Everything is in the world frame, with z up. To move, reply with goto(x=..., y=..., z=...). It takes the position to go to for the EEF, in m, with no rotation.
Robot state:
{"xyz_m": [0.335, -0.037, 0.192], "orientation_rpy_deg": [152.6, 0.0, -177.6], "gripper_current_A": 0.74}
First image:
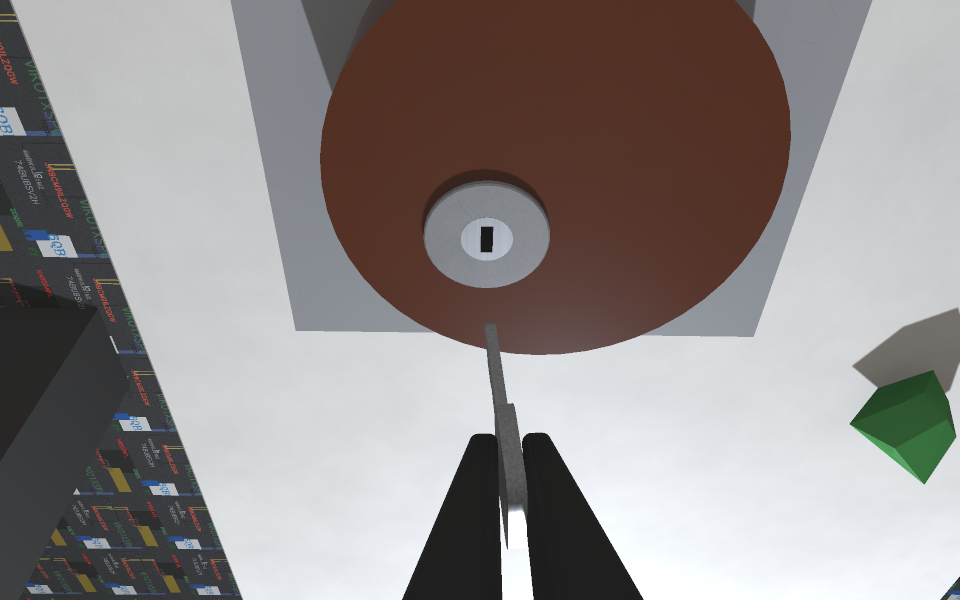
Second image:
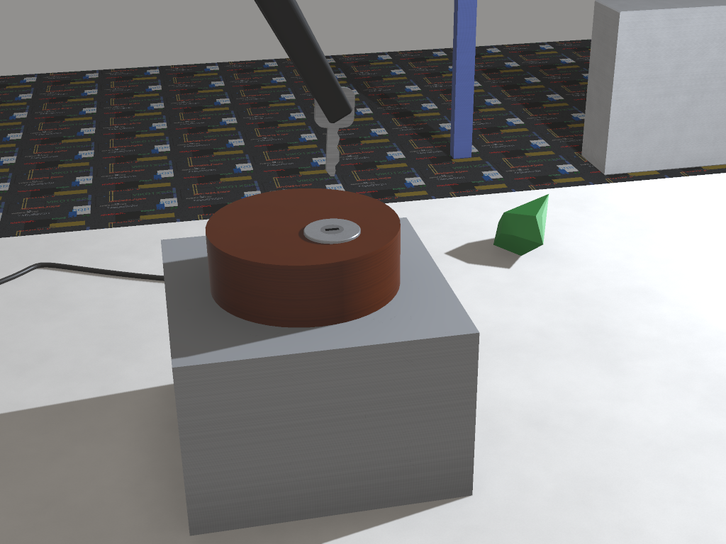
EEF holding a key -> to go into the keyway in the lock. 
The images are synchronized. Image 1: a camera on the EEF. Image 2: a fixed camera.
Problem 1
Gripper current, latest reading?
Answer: 0.74 A
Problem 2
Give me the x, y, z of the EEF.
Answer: [0.335, -0.037, 0.192]
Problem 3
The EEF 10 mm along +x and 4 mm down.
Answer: goto(x=0.345, y=-0.037, z=0.188)
